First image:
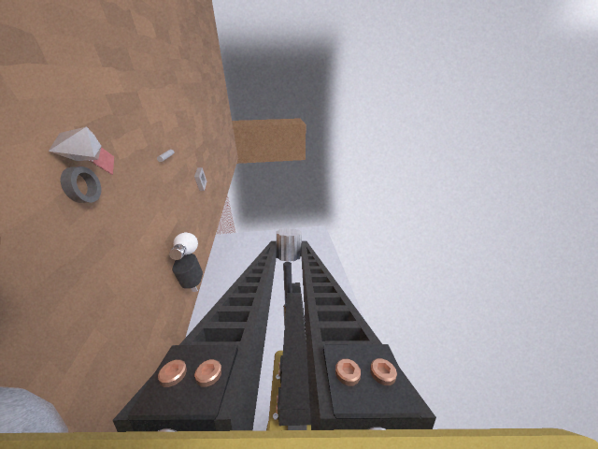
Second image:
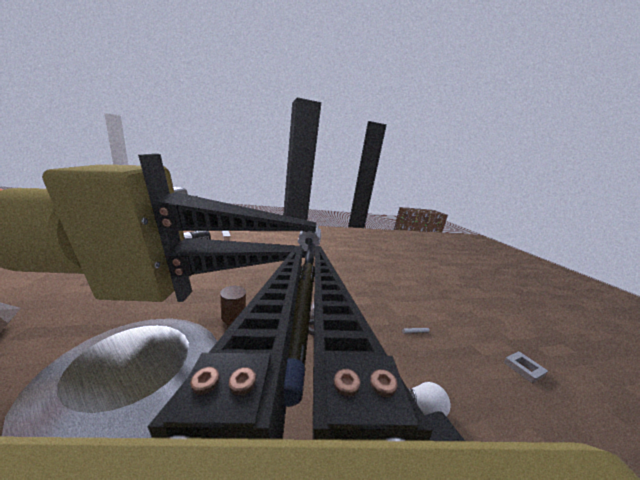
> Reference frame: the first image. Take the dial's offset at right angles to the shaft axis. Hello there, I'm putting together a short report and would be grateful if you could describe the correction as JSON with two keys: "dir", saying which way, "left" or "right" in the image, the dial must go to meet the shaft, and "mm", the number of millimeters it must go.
{"dir": "left", "mm": 1.2}

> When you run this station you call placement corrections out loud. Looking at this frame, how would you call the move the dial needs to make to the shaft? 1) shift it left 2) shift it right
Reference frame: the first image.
1

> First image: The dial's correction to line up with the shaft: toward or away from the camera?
Away
